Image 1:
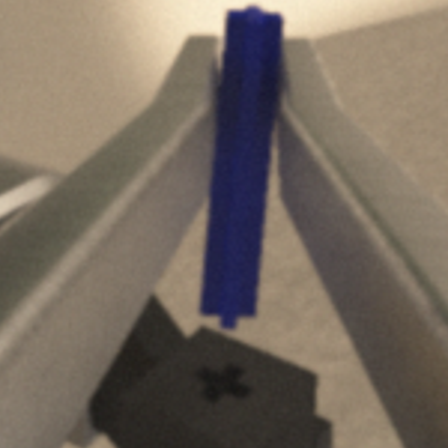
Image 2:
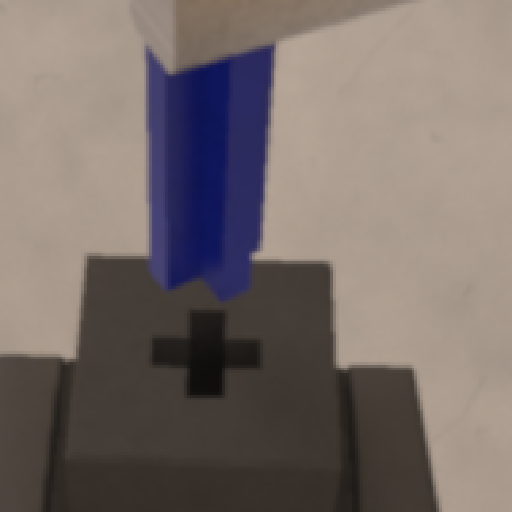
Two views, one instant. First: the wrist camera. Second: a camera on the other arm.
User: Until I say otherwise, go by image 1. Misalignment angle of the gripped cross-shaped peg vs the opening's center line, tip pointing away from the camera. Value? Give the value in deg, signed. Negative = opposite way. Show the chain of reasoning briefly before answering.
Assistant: Tip at (227, 314)
30 mm back along its center line: (248, 86)
If it were straight, that would be at (240, 84)
The difference has a component of 1.5 px nearer to the camera
At about 2.79 px/mm, that's 1.5 / 2.79 = 0.5 mm
Its tail end leans asin(0.5 / 30) = 1° that way, so its tip points further from the camera
So: +1
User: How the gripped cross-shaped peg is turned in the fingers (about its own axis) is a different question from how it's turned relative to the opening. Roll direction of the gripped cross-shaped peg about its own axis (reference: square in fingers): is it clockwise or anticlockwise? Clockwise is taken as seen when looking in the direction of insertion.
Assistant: Anticlockwise
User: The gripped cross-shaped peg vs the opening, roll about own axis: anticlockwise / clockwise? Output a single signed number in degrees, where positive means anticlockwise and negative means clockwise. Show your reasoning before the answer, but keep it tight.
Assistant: Across its tip, its midline runs from (202, 313) to (251, 316)
Matched to the opening, that would run from (206, 305) to (247, 324)
So it's rolled about 33° anticlockwise
So: +33
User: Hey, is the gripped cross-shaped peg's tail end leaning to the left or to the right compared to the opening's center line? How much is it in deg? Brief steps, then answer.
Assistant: Tip at (227, 314)
30 mm back along its center line: (248, 86)
If it were straight, that would be at (240, 84)
The difference has a component of 7.8 px to the right
At about 8.14 px/mm, that's 7.8 / 8.14 = 1.0 mm
Its tail end leans asin(1.0 / 30) = 2° that way, so its tip points to the left
So: Right, 2°
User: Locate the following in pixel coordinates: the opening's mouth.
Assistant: (222, 382)
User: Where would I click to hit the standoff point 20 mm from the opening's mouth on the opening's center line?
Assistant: (230, 232)
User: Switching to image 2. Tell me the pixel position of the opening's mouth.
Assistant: (206, 352)
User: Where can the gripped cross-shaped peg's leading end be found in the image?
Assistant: (205, 266)
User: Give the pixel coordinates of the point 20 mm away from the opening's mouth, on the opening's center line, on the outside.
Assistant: (212, 140)
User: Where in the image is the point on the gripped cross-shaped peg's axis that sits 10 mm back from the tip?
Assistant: (208, 148)
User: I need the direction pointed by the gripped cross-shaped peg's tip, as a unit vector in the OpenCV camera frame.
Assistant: [-0.02, 0.63, 0.77]
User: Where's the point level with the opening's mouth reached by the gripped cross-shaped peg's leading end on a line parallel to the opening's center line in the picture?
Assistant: (203, 352)
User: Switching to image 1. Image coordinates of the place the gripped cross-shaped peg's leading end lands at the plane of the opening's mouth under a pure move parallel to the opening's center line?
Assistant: (223, 381)
